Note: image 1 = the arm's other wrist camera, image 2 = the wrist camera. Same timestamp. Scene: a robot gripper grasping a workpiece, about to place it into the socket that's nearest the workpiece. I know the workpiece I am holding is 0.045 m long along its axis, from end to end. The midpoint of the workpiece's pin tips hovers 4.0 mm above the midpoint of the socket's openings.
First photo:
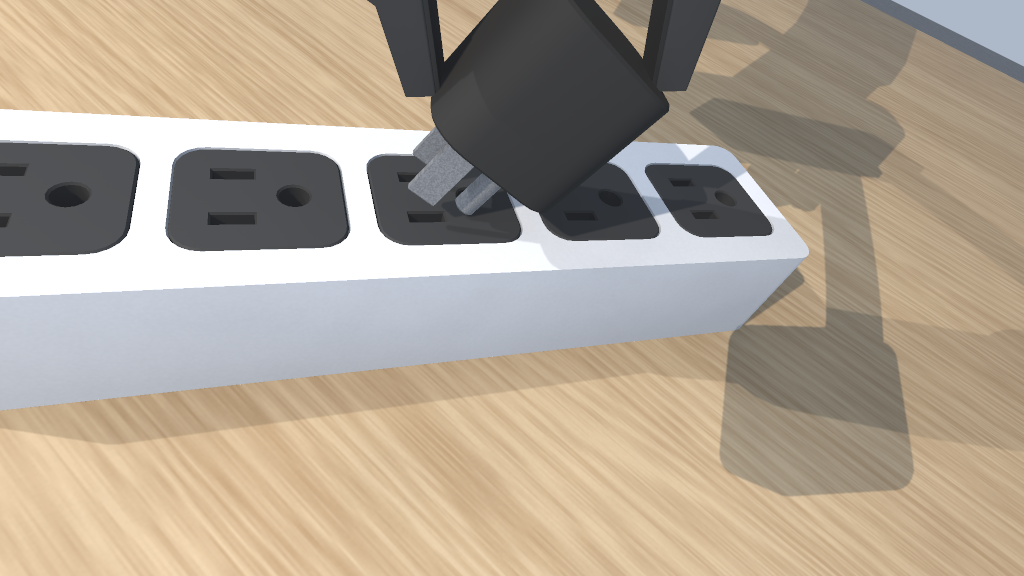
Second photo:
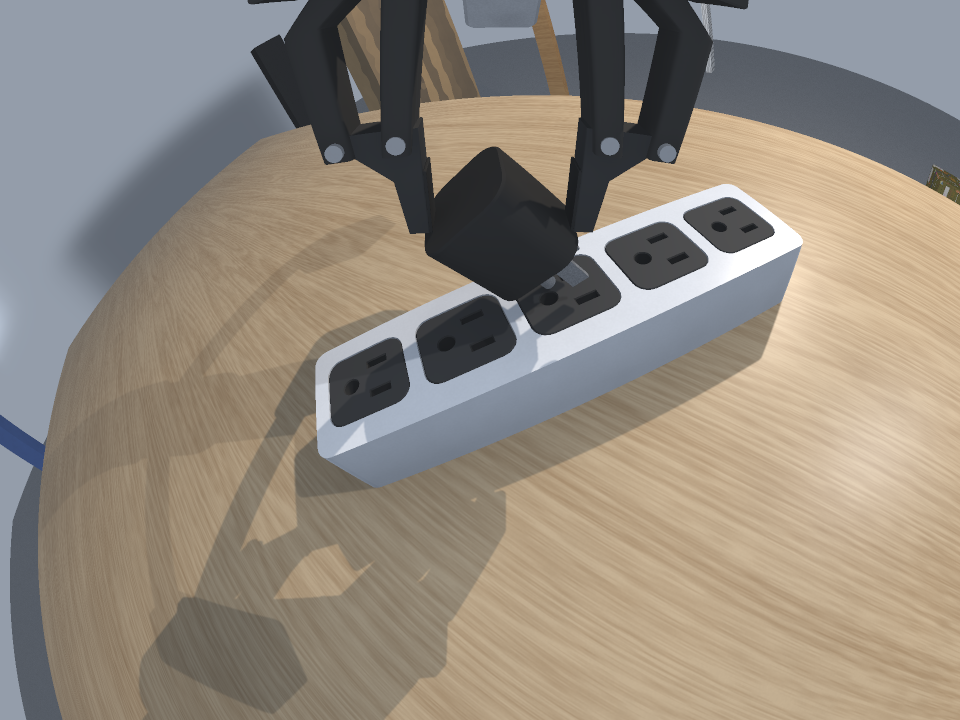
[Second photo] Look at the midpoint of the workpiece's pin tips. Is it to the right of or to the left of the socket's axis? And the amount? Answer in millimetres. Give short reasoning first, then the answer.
Tip at x=564, y=274, socket at x=564, y=291
Gap along the axis ≈ 4.0 mm
Pushed straight in, it lands at x=566, y=282
Its miss has a component of 3.1 px right
Scale that way ≈ 2.97 px/mm
Offset = 3.1 / 2.97 = 1.0 mm
Answer: 1.0 mm right
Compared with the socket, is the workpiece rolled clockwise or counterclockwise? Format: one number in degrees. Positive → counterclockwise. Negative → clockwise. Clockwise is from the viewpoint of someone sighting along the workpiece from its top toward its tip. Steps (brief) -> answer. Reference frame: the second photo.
Across its tip, its midline runs from x=545, y=286 to x=584, y=261
Matched to the socket, that would run from x=547, y=291 to x=581, y=257
So it's rolled about 16° clockwise
Answer: -16
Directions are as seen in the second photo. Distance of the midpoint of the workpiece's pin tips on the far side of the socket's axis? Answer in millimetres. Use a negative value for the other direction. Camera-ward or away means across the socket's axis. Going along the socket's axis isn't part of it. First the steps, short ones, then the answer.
The second photo: tip at x=564, y=274, socket at x=564, y=291
The first photo: tip at x=441, y=192, socket at x=444, y=196
Let g be the gap along the axis, d the offset away from the second photo's camera, and s the offset to the right in the second photo
s ≈ 1.0 mm
In the second photo it looks 5.4 mm out along the axis: 0.7 g + 0.71 d = 5.4
In the first photo it looks 0.7 mm out along the axis: 0.77 g - 0.64 d - 0.03 s = 0.7
Solving: g = 4.0 mm, d = 3.7 mm
Answer: 3.7
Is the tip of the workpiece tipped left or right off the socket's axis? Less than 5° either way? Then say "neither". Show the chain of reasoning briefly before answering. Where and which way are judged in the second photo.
Tip at x=564, y=274
30 mm back along its center line: x=500, y=226
If it were straight, that would be at x=548, y=198
The difference has a component of 52.4 px left
At about 3.56 px/mm, that's 52.4 / 3.56 = 14.7 mm
Its top leans asin(14.7 / 30) = 29° that way, so its tip points right
Answer: Right
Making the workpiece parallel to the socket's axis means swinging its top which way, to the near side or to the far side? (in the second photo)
Far side
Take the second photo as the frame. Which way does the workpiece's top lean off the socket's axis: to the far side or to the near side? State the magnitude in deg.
7° to the near side
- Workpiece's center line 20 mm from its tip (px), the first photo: x=507, y=128
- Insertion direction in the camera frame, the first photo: [-0.26, 0.64, 0.73]
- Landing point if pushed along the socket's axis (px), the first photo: x=438, y=206
